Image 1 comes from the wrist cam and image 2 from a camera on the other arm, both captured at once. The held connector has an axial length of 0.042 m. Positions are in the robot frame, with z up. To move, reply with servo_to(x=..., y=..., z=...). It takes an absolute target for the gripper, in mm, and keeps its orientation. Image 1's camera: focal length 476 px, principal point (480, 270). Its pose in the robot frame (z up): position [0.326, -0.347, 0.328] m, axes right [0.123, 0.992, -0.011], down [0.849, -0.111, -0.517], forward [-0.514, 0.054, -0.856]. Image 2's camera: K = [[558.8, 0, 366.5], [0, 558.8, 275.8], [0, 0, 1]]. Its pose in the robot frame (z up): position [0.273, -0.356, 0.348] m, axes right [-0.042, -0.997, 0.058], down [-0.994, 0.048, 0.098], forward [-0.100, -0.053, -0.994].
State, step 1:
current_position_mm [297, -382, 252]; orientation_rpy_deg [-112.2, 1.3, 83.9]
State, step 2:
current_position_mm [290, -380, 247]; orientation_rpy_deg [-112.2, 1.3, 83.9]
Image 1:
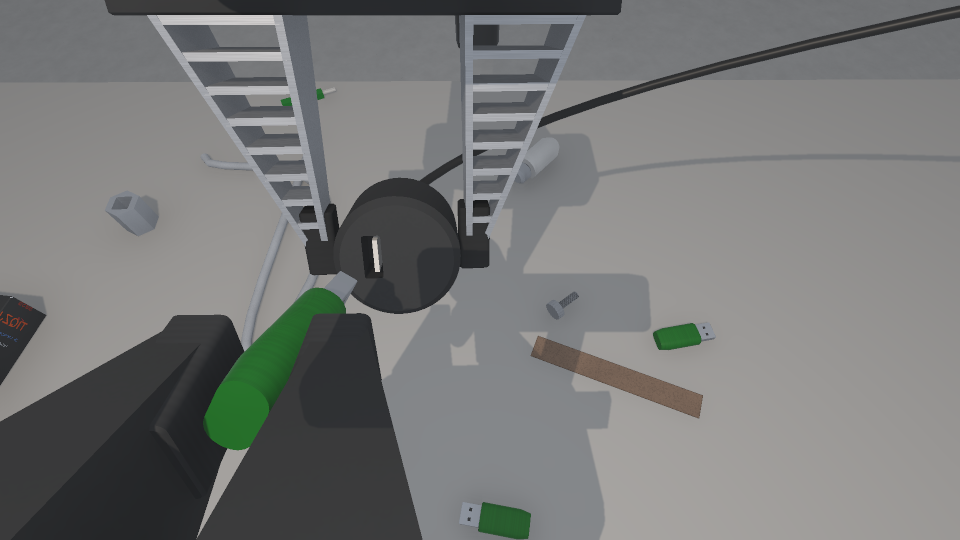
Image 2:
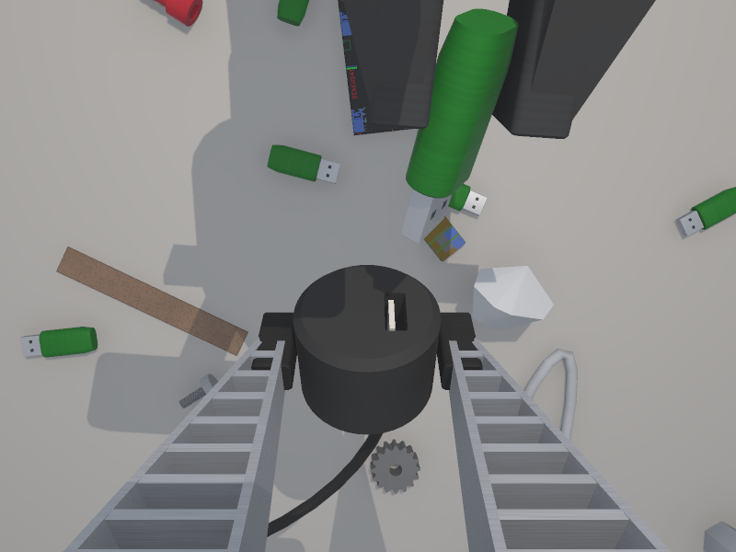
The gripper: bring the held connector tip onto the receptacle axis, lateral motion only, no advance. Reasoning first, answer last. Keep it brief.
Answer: Now at [290, -380, 247]
Move by [1, 5, -1]
x: 290 + 1 = 291
y: -380 + 5 = -375
z: 247 - 1 = 246
Answer: servo_to(x=291, y=-375, z=246)
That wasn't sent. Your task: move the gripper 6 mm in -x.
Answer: servo_to(x=284, y=-380, z=247)
